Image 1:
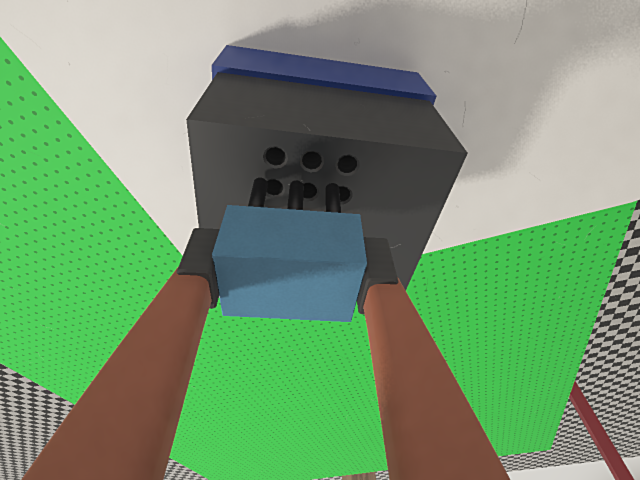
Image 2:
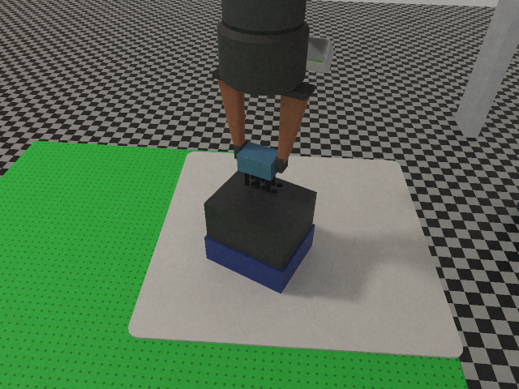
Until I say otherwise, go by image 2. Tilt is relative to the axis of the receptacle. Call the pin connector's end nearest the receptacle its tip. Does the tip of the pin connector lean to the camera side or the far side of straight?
It leans to the far side, by 2°.
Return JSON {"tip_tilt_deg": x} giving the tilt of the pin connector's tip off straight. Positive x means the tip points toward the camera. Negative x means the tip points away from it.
{"tip_tilt_deg": -2}
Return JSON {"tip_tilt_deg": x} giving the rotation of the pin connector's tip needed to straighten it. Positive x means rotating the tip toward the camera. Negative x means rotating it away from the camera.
{"tip_tilt_deg": 2}
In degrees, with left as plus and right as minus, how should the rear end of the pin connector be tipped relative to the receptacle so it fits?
-2°
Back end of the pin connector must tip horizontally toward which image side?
Right
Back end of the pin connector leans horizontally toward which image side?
Left
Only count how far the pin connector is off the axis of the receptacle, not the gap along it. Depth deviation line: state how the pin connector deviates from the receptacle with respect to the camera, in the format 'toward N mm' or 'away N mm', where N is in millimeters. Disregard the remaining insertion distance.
toward 4.8 mm
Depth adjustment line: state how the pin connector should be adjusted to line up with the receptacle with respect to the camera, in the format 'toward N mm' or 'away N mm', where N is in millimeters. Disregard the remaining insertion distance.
away 4.8 mm
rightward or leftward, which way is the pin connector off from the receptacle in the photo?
leftward
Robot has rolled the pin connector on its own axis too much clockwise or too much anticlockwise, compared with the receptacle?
anticlockwise
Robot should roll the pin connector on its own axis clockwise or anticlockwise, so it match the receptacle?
clockwise
